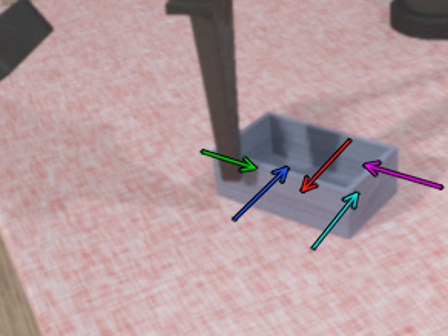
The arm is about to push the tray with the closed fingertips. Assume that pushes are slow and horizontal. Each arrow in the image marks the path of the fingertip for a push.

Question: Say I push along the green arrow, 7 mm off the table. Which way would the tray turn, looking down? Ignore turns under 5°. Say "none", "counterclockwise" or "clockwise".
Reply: none
